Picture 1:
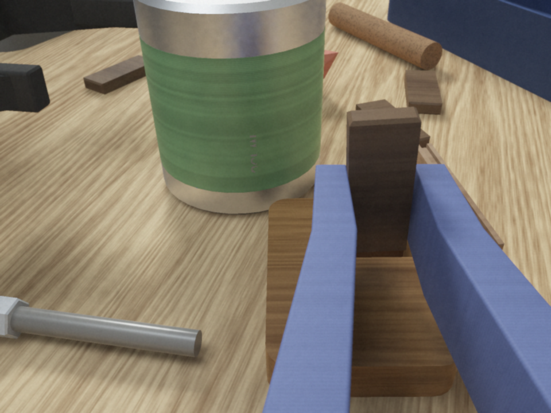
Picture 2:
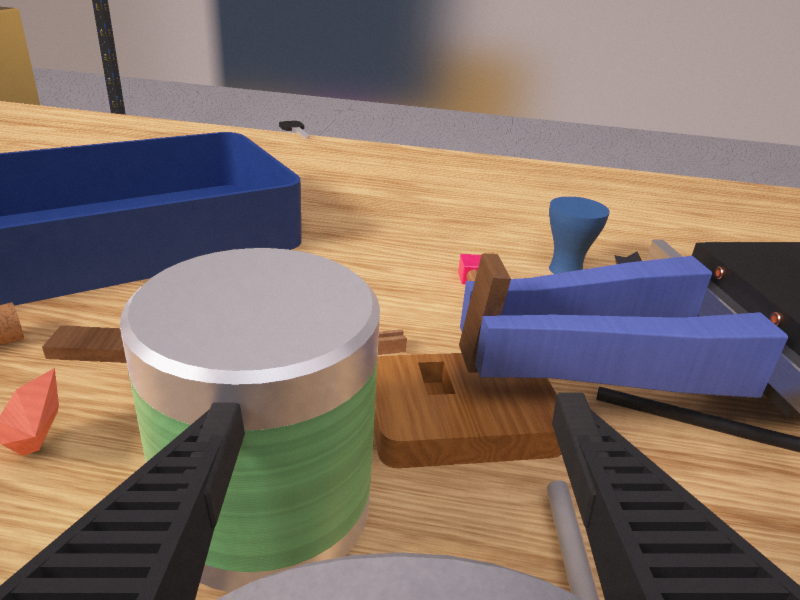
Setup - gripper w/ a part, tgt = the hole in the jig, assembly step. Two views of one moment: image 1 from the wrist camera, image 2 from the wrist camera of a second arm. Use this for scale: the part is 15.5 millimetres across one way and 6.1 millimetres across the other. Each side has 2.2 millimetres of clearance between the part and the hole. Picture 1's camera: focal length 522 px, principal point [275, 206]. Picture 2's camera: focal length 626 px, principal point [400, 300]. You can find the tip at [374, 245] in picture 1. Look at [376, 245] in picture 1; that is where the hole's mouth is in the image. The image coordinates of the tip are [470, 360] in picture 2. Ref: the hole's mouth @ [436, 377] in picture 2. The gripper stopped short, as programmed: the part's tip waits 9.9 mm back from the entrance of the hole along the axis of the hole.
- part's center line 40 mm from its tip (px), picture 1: [383, 118]
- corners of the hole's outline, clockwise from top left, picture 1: [341, 234], [406, 234], [413, 257], [345, 257]
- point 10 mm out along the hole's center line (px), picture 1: [380, 219]
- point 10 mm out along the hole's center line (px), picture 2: [438, 356]
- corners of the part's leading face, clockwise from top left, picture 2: [460, 348], [472, 348], [481, 372], [469, 372]
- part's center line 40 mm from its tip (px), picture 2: [495, 266]
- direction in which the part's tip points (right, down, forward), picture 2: [-0.15, 0.83, 0.54]
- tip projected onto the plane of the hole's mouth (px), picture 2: [467, 381]
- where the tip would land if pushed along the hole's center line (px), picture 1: [371, 272]

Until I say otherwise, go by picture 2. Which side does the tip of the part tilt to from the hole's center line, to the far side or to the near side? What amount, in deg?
far side, 2.0°

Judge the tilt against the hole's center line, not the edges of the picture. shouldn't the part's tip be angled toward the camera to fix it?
yes

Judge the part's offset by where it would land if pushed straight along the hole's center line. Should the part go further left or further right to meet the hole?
left

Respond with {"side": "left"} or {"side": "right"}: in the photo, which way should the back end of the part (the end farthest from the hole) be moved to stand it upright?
{"side": "left"}

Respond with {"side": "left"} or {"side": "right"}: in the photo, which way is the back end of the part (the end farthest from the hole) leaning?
{"side": "right"}

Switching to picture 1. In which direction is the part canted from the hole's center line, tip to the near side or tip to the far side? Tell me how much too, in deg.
far side, 5.0°

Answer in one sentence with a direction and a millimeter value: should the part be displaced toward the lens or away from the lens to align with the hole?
It should be displaced 11.8 mm away from the lens.

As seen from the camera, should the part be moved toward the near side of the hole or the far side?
far
